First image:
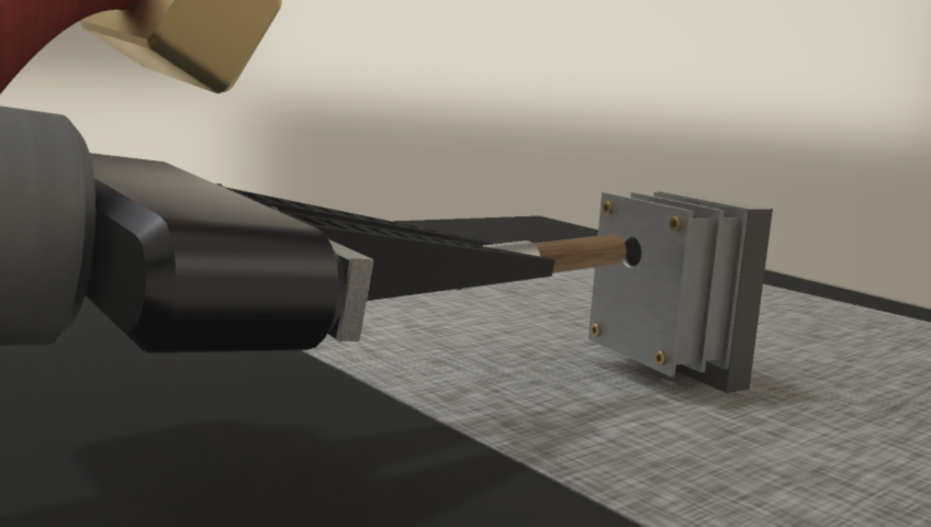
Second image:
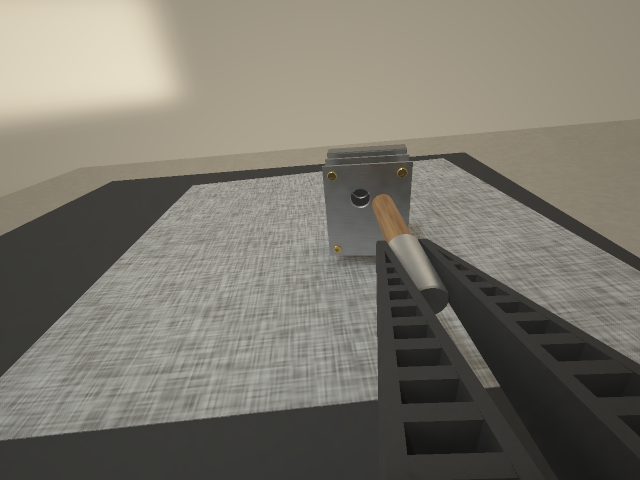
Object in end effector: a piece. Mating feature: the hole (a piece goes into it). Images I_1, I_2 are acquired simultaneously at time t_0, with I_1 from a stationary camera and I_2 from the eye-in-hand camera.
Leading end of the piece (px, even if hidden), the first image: [616, 249]

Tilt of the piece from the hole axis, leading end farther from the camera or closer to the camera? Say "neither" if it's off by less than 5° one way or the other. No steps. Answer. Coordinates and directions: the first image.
Farther

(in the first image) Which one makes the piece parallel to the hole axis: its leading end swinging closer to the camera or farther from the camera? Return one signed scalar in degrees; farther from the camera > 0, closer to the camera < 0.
-8
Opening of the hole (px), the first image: [631, 252]
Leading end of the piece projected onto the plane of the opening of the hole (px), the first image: [652, 247]
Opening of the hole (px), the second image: [360, 198]

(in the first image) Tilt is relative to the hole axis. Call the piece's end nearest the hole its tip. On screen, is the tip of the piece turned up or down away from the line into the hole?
up

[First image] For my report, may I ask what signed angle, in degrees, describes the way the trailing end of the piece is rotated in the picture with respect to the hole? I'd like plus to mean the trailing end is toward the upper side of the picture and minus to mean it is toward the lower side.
-4°
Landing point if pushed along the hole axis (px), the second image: [380, 191]
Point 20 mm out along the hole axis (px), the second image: [359, 212]
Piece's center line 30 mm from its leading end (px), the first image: [555, 256]
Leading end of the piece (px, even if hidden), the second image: [381, 203]
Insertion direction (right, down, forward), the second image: [0.14, -0.50, 0.85]
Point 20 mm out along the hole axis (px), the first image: [589, 253]

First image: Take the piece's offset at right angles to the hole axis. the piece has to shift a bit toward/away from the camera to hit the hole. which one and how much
away, 12.2 mm

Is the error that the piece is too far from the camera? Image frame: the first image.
No
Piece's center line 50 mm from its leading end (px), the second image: [407, 258]
